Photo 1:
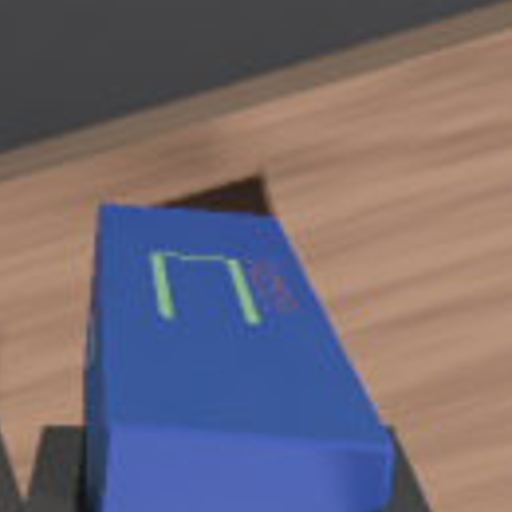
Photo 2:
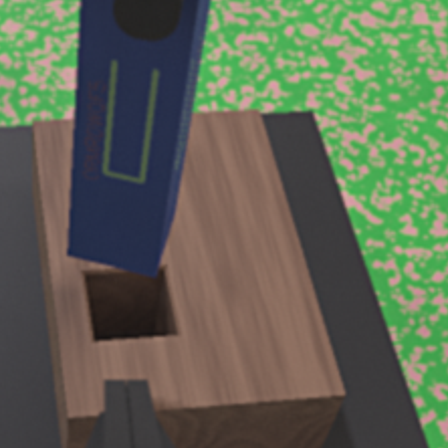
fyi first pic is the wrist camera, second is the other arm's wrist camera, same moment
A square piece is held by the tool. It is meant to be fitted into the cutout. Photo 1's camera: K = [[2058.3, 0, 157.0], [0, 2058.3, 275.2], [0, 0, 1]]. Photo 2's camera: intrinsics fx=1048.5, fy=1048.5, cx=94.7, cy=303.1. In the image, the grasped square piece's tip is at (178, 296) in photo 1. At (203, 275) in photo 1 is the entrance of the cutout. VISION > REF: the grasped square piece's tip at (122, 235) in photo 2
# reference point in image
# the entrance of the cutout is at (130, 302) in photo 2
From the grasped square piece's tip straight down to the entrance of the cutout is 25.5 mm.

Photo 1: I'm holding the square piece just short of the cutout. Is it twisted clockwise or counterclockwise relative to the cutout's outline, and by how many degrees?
Clockwise, 22 degrees.

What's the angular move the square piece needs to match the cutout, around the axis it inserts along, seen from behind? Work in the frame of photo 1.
22 degrees counterclockwise

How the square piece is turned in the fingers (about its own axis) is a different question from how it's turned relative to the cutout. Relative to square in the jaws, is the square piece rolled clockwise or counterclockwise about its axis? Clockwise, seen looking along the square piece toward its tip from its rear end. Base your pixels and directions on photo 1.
Clockwise

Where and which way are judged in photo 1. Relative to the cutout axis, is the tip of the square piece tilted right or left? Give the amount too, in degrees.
2° left

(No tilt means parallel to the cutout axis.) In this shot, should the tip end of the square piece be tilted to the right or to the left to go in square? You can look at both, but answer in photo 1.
It should be tilted to the right.

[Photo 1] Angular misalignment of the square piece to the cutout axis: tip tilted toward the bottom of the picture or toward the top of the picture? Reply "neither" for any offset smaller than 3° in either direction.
neither

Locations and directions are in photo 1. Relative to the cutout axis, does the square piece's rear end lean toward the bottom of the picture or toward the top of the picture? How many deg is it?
0°

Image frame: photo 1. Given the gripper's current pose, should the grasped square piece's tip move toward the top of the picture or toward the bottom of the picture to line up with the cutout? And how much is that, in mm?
3 mm down

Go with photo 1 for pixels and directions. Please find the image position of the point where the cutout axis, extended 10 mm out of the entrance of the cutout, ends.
(205, 293)

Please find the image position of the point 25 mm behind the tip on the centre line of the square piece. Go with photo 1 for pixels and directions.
(191, 357)

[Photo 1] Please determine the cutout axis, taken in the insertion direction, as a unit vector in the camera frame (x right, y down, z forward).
[0.00, -0.20, 0.98]

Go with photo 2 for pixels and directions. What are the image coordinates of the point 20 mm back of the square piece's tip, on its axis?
(130, 161)

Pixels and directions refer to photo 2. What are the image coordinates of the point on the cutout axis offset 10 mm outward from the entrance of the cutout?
(133, 274)

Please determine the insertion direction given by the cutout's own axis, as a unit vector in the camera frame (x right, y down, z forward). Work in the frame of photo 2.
[-0.05, 0.59, 0.81]

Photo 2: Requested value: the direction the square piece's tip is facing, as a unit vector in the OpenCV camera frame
[-0.05, 0.62, 0.79]

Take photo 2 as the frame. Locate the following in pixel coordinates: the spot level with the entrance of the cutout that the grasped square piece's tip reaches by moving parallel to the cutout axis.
(114, 311)

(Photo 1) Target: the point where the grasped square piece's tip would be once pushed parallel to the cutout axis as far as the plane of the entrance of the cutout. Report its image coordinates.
(176, 248)
